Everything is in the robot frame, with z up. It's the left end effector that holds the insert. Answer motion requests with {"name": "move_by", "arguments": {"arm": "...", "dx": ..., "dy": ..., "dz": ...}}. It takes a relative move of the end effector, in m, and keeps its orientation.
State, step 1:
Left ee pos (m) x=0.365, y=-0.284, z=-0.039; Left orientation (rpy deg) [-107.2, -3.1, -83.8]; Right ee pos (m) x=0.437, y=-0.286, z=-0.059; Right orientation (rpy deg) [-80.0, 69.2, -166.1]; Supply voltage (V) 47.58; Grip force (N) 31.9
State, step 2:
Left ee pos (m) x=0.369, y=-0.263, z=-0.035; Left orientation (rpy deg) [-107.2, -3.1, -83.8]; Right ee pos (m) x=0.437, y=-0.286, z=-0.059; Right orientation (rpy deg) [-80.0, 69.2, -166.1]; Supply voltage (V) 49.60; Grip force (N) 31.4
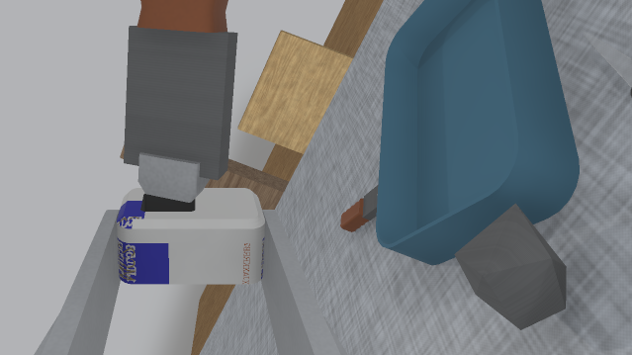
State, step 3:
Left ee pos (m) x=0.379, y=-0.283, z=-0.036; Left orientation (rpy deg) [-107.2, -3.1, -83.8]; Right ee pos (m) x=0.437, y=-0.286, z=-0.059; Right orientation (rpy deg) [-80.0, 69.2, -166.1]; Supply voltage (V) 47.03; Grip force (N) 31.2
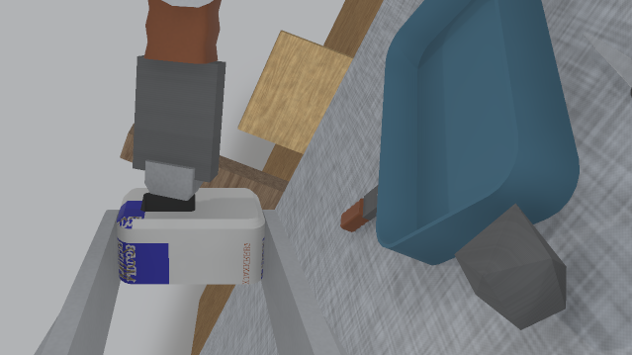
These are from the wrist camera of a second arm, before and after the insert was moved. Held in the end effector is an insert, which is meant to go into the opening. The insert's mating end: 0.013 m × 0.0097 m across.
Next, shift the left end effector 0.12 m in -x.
{"name": "move_by", "arguments": {"arm": "left", "dx": -0.120, "dy": 0.000, "dz": 0.000}}

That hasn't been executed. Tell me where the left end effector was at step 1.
x=0.365, y=-0.284, z=-0.039

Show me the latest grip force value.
31.2 N
